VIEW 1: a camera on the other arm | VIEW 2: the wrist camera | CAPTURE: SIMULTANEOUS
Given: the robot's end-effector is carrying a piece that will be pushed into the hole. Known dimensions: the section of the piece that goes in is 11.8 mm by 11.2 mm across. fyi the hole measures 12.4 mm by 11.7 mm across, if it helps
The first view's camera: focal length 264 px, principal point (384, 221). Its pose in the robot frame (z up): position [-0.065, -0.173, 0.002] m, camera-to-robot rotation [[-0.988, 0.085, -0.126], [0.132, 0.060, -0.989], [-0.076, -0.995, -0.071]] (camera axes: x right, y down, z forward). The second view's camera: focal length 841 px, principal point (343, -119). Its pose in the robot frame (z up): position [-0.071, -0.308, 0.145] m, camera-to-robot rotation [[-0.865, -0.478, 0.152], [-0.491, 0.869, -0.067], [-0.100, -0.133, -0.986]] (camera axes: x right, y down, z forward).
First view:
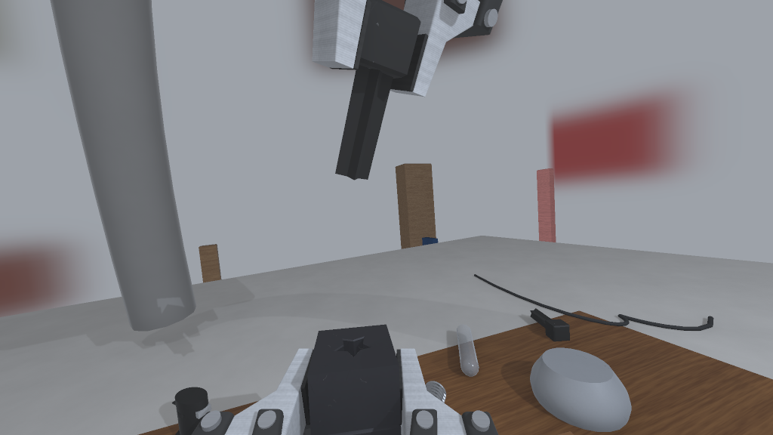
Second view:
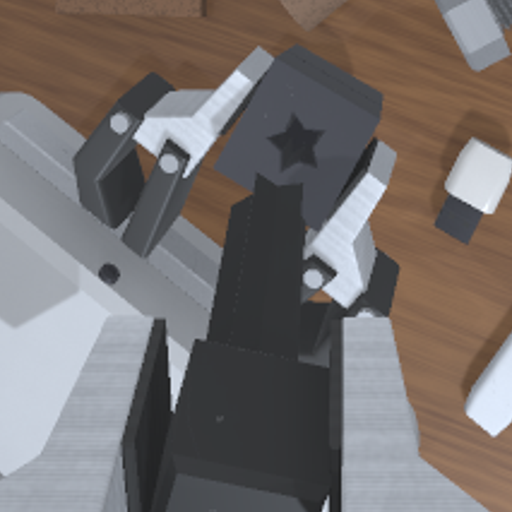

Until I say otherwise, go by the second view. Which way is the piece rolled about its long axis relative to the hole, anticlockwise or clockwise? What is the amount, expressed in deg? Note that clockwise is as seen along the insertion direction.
Anticlockwise, 13°
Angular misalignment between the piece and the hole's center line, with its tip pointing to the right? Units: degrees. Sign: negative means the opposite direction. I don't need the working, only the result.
-3
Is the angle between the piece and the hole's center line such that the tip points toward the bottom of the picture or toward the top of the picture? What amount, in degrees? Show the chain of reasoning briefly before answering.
Tip at (271, 204)
30 mm back along its center line: (251, 372)
If it were straight, that would be at (234, 271)
The difference has a component of 109.9 px toward the bottom of the picture
At about 8.93 px/mm, that's 109.9 / 8.93 = 12.3 mm
Its rear end leans asin(12.3 / 30) = 24° that way, so its tip points toward the top of the picture
Answer: Up, 24°
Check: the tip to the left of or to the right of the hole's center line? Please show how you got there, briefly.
Tip at (271, 204), hole at (296, 144)
Gap along the axis ≈ 60.1 mm
Pushed straight in, it lands at (311, 133)
Its miss has a component of 15.1 px to the right
Scale that way ≈ 4.45 px/mm
Offset = 15.1 / 4.45 = 3.4 mm
Answer: Right
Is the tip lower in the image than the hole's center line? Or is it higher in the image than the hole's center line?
Higher
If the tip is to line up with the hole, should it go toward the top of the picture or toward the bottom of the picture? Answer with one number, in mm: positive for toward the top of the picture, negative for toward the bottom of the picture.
-2.4
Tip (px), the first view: (350, 175)
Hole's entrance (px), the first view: (353, 345)
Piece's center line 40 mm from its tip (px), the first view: (379, 47)
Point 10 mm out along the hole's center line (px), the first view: (352, 317)
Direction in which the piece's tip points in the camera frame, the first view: [-0.26, 0.90, 0.35]
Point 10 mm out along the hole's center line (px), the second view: (290, 153)
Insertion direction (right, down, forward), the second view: [0.06, 0.12, 0.99]
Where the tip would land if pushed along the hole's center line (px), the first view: (358, 339)
